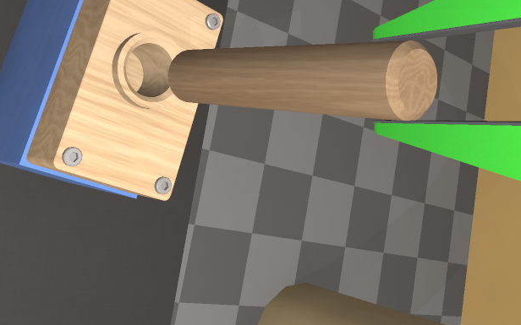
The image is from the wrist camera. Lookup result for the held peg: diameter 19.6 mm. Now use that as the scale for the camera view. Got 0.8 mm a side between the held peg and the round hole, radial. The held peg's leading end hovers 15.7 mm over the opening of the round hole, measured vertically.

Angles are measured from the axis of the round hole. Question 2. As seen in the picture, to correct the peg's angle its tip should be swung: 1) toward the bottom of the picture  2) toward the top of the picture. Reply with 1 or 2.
1
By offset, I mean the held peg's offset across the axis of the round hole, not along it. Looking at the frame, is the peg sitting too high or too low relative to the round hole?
Too low
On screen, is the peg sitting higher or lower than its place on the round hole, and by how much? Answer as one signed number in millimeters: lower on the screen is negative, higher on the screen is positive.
-3.8 mm
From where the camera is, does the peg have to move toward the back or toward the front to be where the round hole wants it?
front
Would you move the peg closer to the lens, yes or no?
Yes
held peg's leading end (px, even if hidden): (188, 76)
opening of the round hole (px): (153, 69)
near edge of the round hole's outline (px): (128, 72)
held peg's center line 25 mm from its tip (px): (228, 76)
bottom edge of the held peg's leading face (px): (189, 96)
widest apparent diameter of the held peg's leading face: 42 px
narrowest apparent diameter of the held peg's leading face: 35 px
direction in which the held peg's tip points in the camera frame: [-0.63, -0.04, 0.78]
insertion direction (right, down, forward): [-0.63, 0.02, 0.78]
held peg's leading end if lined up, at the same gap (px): (174, 67)
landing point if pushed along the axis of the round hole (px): (166, 78)
